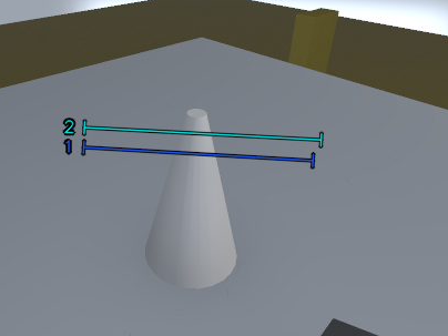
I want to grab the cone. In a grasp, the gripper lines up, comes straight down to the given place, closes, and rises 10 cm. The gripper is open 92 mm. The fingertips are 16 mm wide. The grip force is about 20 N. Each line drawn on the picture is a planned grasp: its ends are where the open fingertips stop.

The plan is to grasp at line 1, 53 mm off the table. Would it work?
Yes
